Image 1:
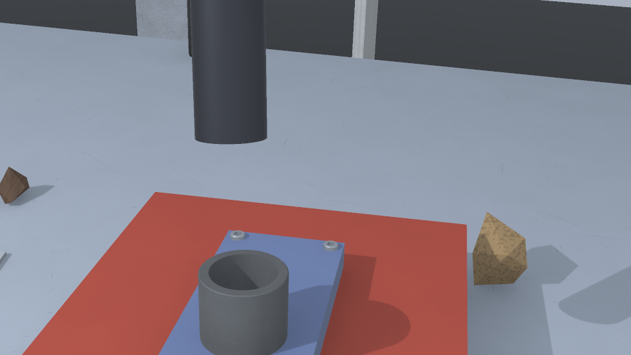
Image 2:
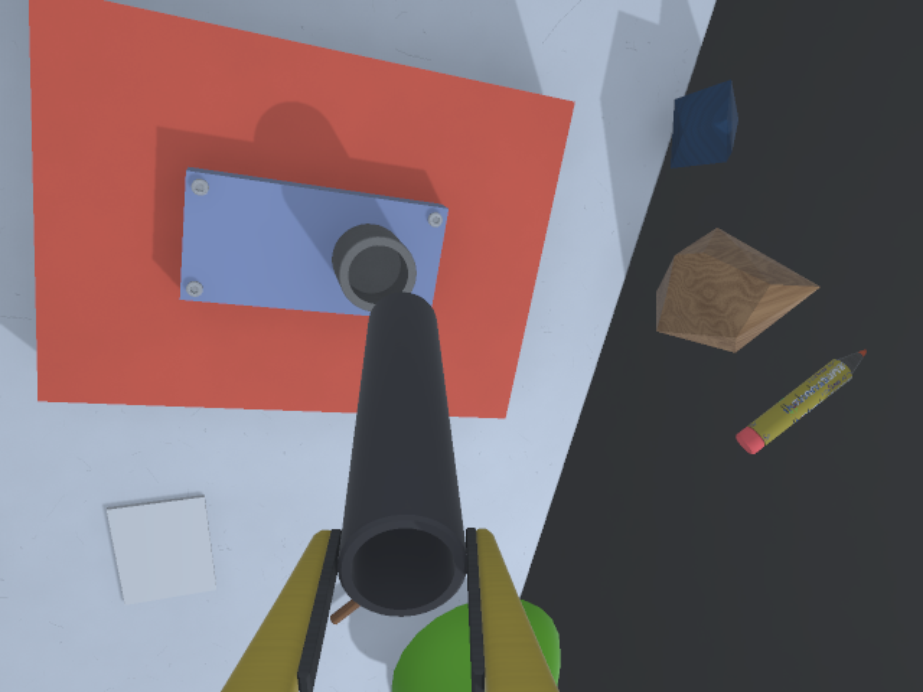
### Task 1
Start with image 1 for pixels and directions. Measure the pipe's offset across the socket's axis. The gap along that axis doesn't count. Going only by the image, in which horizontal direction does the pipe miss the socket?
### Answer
Leftward

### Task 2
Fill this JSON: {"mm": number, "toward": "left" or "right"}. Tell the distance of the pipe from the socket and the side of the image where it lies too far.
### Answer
{"mm": 3.9, "toward": "left"}

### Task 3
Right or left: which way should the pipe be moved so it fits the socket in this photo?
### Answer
right

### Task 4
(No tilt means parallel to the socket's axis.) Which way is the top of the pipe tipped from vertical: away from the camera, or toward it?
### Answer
away
